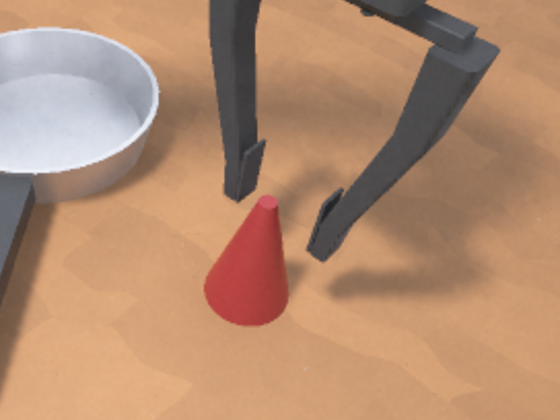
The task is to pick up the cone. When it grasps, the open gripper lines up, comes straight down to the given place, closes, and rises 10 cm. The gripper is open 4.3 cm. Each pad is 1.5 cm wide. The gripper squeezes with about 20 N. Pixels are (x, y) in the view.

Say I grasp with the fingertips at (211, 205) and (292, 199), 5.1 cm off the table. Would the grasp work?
No
